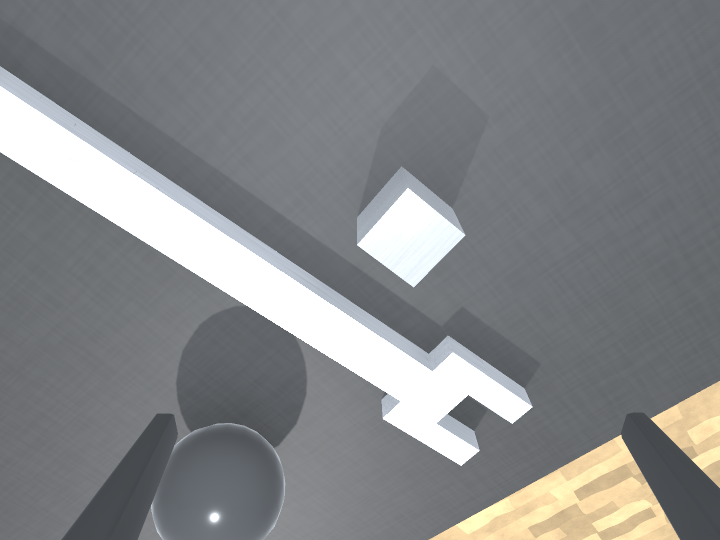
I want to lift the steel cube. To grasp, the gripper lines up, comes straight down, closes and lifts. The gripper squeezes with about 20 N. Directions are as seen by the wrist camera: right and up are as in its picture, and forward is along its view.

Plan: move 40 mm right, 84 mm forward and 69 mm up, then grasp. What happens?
A finger catches its edge, and pushes it aside.

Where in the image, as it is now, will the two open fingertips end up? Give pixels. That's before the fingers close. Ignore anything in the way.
(352, 186) and (613, 187)

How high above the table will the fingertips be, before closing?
16 mm
